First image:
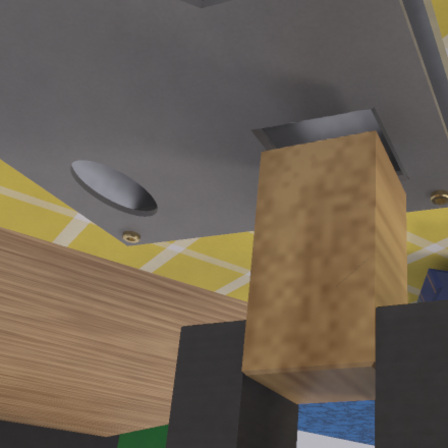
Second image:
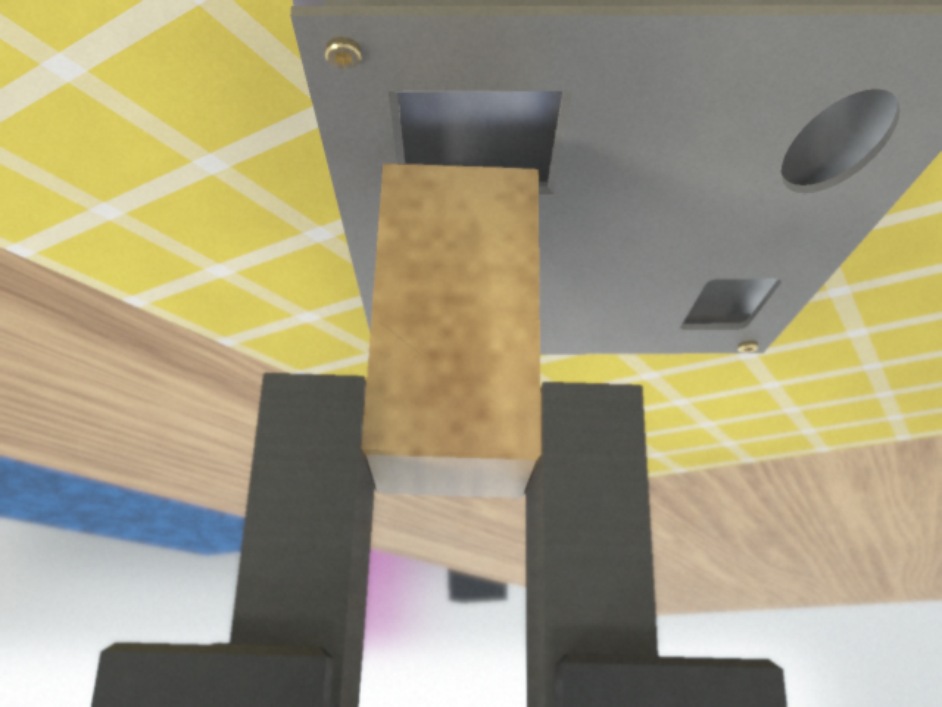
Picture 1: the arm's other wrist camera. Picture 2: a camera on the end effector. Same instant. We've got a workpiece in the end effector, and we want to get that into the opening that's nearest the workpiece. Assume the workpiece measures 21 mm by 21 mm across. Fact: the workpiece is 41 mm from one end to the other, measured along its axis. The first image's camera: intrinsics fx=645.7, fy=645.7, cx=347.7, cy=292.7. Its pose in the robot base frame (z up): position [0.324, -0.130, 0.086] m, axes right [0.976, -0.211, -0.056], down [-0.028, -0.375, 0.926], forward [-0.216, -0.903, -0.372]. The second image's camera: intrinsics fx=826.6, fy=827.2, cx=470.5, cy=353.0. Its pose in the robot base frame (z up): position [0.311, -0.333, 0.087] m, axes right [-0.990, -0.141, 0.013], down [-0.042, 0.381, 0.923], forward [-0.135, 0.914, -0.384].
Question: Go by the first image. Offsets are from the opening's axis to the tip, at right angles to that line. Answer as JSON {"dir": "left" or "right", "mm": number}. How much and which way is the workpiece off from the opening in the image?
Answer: {"dir": "right", "mm": 0.8}
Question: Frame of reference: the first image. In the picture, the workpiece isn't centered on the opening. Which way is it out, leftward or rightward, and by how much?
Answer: Rightward, 0.8 mm
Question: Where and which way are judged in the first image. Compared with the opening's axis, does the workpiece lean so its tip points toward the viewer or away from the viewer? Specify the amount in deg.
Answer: 1° away
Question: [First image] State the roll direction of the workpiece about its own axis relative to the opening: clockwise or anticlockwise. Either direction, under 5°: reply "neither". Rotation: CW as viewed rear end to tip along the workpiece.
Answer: neither
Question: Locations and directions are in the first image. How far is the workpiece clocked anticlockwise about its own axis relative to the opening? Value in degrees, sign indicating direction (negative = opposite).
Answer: -1
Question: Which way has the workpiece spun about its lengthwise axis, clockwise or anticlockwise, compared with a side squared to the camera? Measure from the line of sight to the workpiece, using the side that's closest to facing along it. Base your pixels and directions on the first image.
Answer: anticlockwise
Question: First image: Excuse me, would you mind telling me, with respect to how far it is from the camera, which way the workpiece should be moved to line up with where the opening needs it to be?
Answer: Farther from the camera
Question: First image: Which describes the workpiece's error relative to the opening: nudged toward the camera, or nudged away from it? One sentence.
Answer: It's nudged toward the camera.
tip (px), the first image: (337, 171)
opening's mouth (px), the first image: (334, 156)
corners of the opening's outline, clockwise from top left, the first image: (258, 132), (370, 112), (403, 178), (304, 191)
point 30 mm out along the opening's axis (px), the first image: (323, 297)
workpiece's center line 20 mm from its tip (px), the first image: (334, 269)
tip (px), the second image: (459, 206)
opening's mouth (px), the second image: (478, 147)
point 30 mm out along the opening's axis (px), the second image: (482, 336)
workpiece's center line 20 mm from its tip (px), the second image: (455, 330)
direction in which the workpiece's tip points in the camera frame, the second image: [0.02, -0.92, 0.38]
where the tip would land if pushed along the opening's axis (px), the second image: (459, 166)
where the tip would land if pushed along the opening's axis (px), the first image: (339, 140)
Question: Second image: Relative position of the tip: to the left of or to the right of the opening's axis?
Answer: left
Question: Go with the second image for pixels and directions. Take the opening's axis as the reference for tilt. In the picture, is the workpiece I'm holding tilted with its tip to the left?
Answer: No
